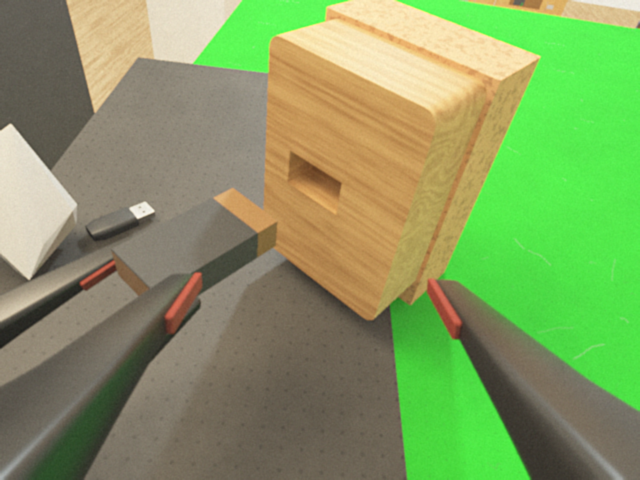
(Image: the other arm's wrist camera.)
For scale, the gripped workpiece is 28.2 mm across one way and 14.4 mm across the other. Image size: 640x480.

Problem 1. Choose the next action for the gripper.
It's lined up and straight, so push it straight in.

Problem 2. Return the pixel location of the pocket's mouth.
(313, 182)

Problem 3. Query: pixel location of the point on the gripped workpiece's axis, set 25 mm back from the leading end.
(207, 243)

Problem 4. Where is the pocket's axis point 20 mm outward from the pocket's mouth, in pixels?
(283, 199)

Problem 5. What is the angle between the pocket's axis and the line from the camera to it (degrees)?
51

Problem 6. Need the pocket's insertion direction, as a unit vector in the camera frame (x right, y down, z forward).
[0.67, -0.46, 0.58]

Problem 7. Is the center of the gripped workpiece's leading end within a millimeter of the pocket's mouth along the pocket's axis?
no

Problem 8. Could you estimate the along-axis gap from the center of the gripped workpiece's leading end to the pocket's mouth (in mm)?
37.0

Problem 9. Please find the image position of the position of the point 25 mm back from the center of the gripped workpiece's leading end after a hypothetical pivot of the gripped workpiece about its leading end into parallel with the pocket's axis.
(207, 243)

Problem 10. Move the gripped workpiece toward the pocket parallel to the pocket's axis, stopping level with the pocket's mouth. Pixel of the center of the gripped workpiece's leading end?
(312, 182)

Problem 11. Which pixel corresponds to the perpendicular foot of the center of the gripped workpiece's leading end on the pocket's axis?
(254, 215)

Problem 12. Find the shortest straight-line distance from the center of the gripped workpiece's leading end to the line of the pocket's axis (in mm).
0.4
